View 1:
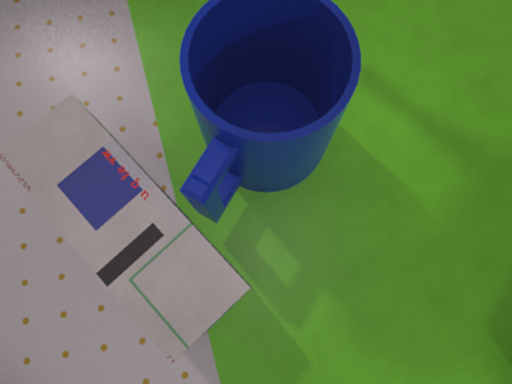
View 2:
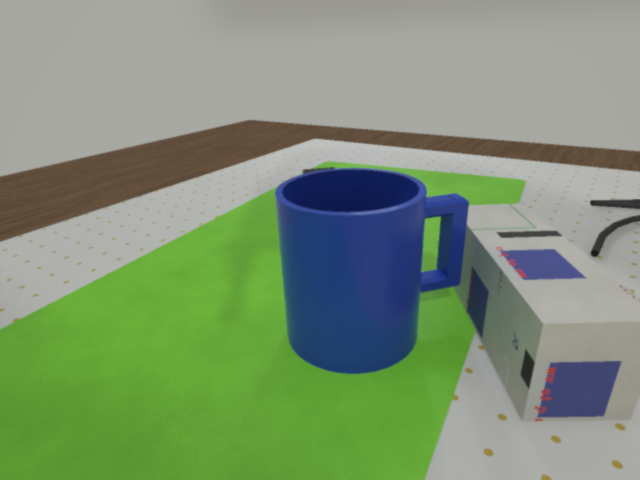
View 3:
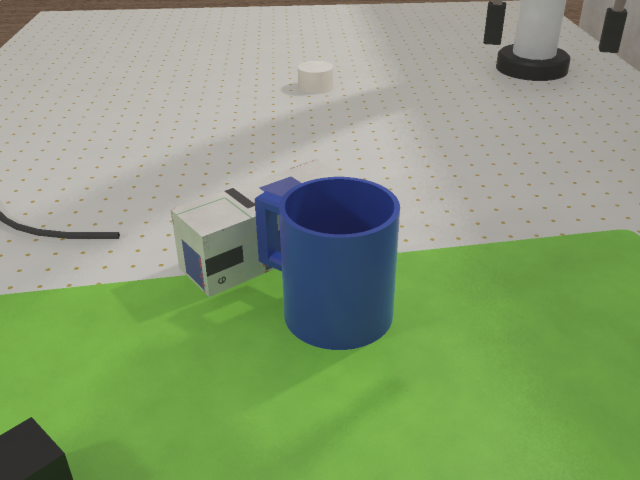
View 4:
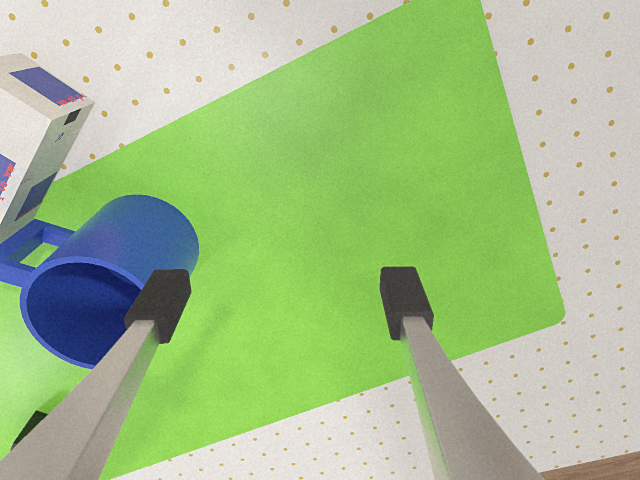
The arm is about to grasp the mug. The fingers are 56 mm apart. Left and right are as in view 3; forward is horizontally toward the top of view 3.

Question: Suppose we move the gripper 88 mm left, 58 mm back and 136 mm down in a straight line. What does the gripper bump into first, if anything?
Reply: The mug
